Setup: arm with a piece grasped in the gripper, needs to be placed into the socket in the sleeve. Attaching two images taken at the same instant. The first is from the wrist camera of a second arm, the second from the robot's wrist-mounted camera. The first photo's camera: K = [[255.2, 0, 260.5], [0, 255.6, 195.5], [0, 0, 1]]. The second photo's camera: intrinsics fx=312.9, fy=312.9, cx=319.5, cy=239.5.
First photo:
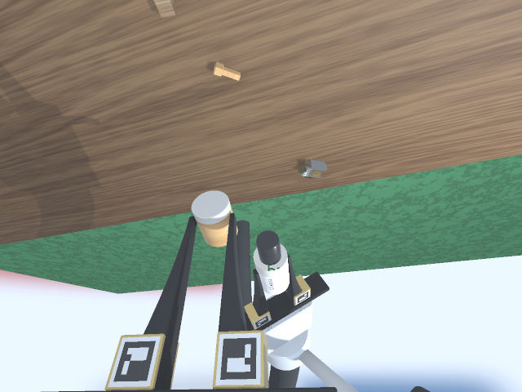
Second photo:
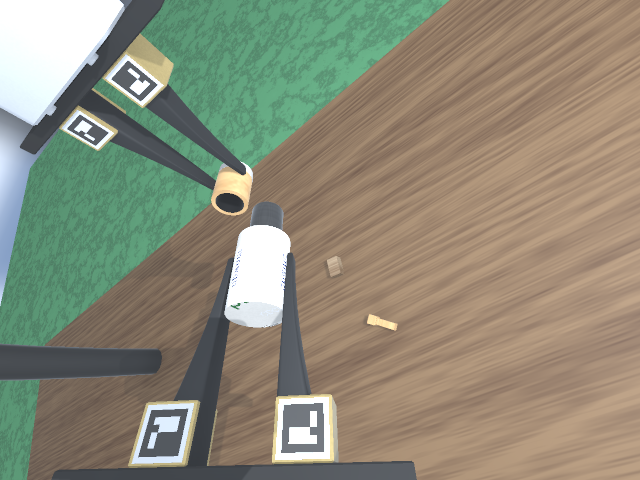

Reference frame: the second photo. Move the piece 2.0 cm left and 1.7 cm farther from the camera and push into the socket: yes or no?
Yes. It's already straight, so go ahead.
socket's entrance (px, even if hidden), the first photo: (221, 232)
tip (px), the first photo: (267, 239)
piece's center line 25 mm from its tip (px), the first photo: (271, 260)
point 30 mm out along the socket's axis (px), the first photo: (231, 259)
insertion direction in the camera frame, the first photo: [-0.12, -0.70, -0.70]
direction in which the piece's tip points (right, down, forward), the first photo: [-0.12, -0.70, -0.70]
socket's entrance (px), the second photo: (229, 203)
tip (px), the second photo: (268, 212)
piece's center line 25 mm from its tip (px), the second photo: (263, 252)
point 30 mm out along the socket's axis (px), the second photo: (220, 246)
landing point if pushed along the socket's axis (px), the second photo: (270, 188)
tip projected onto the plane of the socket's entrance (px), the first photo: (264, 222)
